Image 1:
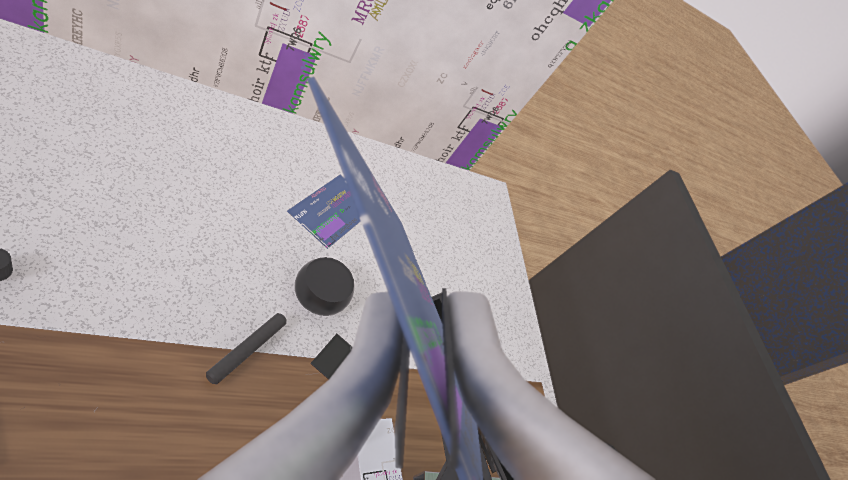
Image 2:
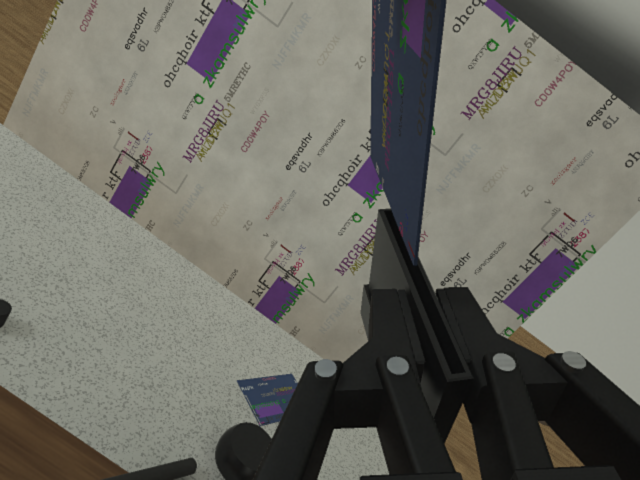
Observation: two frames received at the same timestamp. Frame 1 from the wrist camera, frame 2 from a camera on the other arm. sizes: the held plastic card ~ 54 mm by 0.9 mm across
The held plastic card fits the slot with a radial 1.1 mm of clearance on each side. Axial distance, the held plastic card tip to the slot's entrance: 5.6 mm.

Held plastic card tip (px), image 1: [435, 312]
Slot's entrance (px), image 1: [475, 393]
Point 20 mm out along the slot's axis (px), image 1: [483, 403]
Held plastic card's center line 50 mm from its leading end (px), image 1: [419, 302]
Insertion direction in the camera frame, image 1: [0.01, 0.17, 0.98]
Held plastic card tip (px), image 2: [389, 202]
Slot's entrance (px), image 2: [417, 276]
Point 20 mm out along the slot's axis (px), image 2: [430, 216]
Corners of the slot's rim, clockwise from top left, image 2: [383, 210], [393, 210], [465, 372], [451, 374]
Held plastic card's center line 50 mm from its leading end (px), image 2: [398, 17]
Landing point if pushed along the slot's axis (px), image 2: [387, 217]
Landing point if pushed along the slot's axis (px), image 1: [435, 312]
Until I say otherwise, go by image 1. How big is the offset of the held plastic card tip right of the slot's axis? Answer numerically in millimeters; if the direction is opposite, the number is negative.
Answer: -11.1
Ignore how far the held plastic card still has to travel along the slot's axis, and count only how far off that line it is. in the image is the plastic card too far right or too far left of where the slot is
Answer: too far left
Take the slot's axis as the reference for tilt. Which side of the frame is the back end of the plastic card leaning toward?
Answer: Left
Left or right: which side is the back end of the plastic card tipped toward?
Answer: Left
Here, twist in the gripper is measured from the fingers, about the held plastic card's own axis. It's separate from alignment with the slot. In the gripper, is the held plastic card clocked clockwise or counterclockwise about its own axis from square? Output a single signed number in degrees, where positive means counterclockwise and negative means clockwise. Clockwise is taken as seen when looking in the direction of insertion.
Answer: 22
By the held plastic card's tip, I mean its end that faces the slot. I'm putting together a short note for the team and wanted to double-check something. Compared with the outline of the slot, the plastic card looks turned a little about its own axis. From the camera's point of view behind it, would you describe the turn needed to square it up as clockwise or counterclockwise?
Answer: Counterclockwise
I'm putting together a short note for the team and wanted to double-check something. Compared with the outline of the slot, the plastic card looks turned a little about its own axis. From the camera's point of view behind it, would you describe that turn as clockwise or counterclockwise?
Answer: Clockwise
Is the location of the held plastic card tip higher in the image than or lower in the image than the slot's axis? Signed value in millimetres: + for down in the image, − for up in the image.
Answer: -22.2
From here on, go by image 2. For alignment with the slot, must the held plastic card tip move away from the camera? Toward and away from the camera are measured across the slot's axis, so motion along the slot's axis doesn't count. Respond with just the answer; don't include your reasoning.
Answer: No
